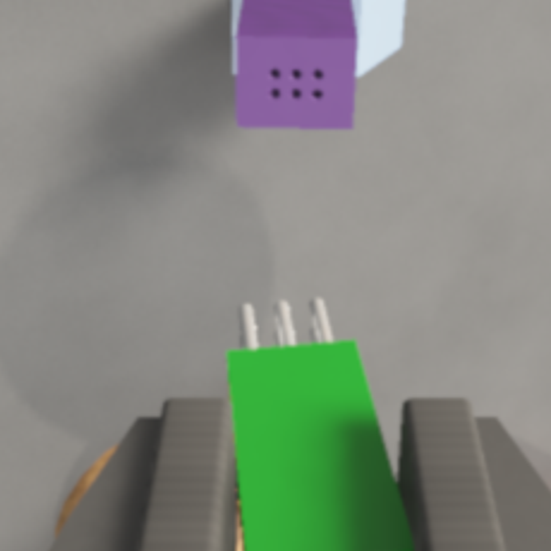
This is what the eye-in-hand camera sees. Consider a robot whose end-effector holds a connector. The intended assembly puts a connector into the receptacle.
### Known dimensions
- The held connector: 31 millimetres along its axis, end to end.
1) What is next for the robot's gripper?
Tilt the connector's rear end 8° left, pivoting on its tip. Move the connector 1.2 mm right and 3.1 mm away from the camera. Then push it straight in.
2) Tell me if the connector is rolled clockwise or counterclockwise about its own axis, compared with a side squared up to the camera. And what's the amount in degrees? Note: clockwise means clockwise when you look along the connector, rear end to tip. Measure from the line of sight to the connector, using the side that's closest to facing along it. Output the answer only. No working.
7° clockwise
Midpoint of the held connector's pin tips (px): x=280, y=320
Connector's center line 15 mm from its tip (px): x=301, y=431
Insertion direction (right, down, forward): [0.00, -0.51, 0.86]
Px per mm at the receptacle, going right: 6.1
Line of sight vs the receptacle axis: 23°
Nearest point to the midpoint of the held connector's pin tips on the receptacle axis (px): x=291, y=345
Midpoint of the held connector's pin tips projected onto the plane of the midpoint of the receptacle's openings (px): x=289, y=66
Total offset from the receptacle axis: 3.3 mm
